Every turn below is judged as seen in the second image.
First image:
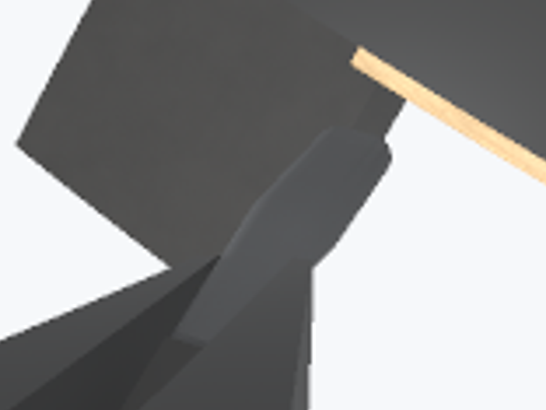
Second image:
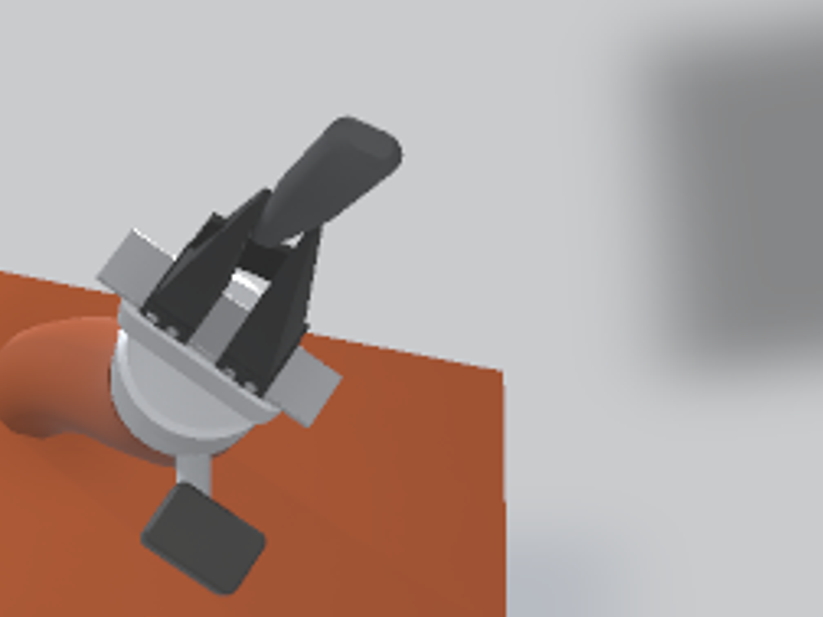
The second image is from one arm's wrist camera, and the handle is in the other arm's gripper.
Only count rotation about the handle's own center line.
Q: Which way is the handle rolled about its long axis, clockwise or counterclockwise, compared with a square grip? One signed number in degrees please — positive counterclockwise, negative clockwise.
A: 14
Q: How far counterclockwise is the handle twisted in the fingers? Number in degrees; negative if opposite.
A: 14
